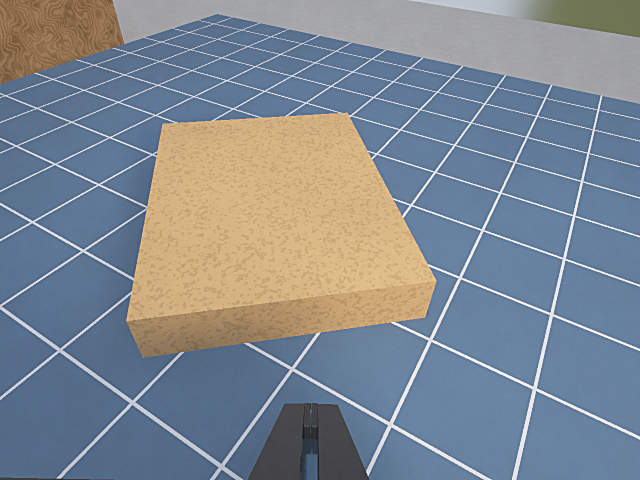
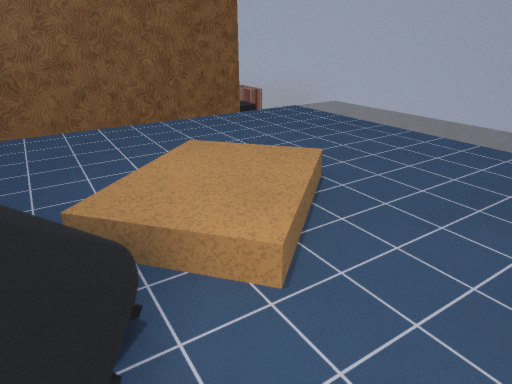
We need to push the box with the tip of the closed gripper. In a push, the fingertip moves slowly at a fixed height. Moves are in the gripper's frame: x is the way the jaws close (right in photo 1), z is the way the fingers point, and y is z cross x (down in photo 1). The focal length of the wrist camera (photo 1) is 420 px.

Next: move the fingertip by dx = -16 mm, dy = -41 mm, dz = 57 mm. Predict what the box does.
It slides along with almost no turn.
